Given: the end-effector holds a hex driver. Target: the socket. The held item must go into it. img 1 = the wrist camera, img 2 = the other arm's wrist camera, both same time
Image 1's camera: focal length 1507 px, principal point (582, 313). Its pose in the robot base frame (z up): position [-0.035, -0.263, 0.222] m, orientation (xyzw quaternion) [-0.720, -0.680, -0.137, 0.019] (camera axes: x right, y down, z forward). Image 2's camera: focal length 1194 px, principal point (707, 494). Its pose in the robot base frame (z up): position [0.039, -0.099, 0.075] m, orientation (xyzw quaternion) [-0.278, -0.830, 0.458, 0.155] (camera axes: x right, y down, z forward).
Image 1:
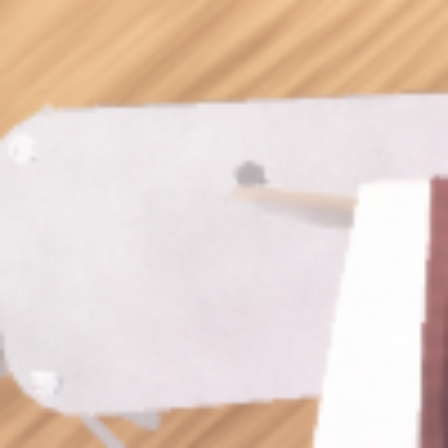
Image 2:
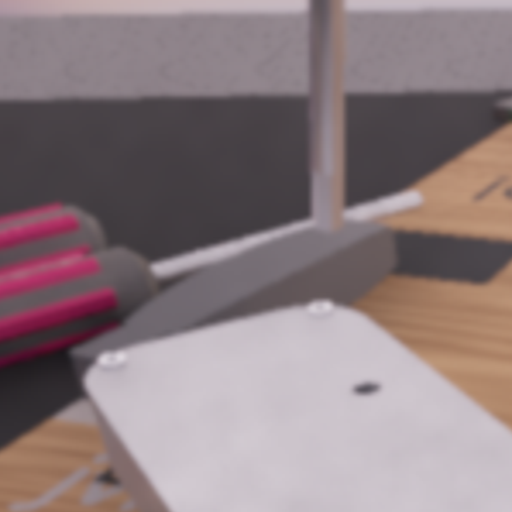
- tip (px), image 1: (241, 199)
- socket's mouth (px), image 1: (250, 176)
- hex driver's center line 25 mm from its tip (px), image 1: (322, 210)
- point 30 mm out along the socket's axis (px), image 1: (253, 192)
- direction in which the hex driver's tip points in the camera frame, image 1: [-0.57, -0.11, 0.81]
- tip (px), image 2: (327, 224)
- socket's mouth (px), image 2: (366, 388)
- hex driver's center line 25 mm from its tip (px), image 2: (326, 68)
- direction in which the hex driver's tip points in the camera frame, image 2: [-0.23, 0.63, 0.74]
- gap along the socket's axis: 26.0 mm
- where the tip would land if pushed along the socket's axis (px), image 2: (356, 387)
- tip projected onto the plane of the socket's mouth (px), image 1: (240, 184)
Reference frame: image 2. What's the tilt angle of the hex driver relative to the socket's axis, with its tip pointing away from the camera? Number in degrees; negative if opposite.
21
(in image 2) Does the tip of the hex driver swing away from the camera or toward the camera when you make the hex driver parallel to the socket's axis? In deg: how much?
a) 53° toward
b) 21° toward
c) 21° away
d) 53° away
b
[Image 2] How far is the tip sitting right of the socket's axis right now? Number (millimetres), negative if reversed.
-1.5
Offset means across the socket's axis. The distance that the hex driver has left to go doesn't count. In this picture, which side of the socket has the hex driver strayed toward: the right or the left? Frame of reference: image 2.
It has strayed toward the left.
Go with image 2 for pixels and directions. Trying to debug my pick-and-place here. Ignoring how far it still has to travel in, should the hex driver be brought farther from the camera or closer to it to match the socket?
Closer
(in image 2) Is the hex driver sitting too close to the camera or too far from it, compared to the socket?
Too far
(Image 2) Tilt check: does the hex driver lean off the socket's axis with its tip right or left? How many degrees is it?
left, 7°
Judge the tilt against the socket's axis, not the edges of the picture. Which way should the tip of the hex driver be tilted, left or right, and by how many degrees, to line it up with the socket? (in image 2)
Right, 7 degrees
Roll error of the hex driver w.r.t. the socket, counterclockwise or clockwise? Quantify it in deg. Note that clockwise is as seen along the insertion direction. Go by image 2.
Hard to tell from this view: probably between 10° counterclockwise and 45° counterclockwise. A closer look or another angle would help.
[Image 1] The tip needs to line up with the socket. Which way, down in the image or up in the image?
up
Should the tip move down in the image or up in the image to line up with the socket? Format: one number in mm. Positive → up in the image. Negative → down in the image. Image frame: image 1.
1.1
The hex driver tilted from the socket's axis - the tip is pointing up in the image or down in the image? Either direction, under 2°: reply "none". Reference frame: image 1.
none
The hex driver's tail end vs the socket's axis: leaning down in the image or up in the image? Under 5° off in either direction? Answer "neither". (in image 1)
neither
